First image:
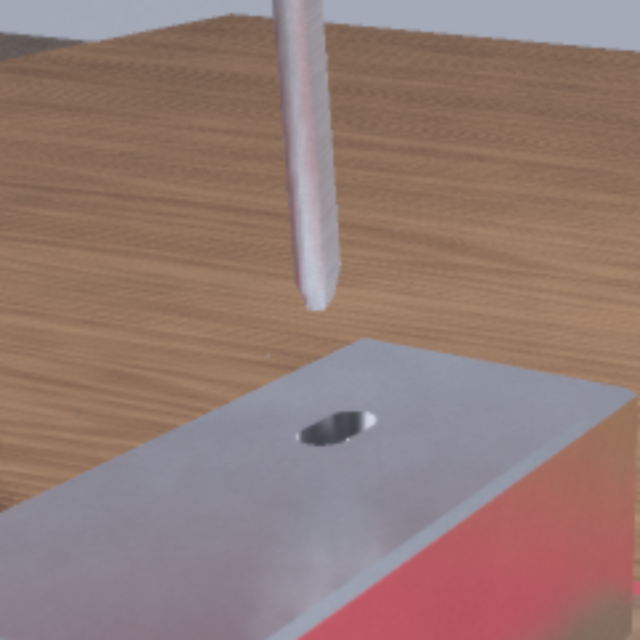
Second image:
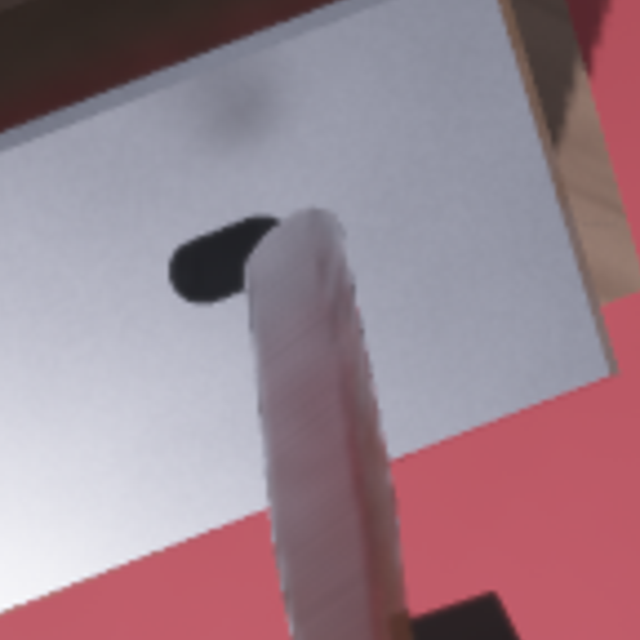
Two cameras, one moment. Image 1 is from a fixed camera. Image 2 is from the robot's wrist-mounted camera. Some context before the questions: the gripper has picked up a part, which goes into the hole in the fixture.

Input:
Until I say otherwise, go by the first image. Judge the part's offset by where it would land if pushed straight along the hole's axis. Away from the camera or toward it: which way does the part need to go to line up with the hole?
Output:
toward
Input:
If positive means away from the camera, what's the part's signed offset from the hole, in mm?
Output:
+8.9 mm
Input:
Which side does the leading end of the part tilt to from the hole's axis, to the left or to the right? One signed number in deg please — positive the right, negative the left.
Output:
1.9
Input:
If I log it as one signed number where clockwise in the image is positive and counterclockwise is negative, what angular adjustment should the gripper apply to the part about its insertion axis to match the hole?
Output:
20.1°
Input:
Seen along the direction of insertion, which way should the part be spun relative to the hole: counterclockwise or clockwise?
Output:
It should be spun clockwise.
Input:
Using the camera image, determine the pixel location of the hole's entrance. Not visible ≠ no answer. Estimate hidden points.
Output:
(337, 427)
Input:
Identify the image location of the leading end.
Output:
(320, 301)
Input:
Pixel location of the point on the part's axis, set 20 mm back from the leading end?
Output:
(309, 157)
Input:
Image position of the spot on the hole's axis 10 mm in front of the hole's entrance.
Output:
(334, 355)
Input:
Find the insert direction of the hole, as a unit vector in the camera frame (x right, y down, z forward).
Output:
[-0.05, 0.95, 0.32]
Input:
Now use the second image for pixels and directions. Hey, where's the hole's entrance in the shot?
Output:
(232, 260)
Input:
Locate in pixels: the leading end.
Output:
(290, 232)
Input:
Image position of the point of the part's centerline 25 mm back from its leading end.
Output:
(310, 364)
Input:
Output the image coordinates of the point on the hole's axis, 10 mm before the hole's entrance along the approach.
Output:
(244, 301)
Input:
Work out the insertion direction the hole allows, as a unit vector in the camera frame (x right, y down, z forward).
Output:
[-0.19, -0.55, 0.82]
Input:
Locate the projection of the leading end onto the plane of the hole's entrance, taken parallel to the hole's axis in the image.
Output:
(269, 175)
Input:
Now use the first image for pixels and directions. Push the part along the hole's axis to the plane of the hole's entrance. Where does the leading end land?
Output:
(324, 404)
